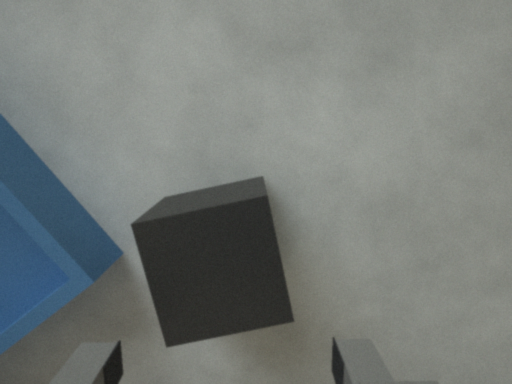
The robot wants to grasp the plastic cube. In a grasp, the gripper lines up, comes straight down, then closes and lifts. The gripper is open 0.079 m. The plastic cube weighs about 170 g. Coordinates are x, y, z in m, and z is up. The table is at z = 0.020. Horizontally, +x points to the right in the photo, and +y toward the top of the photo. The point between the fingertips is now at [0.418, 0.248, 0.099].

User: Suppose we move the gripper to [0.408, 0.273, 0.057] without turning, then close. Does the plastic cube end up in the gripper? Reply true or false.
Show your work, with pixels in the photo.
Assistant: Open fingertips: [128, 254] and [292, 253]
Their height above the table: 0.037 m
Way in: clear.
The fingers overlap it by 0.020 m from their tips.
Width at the pads: 0.061 m
Once gripped, the pads press on it about 10° from head-on.
Weight: about 170 g
Center of mass: [220, 250], 0.002 m horizontally from the middle of where it's gripped
The pads can hold that.
Answer: true
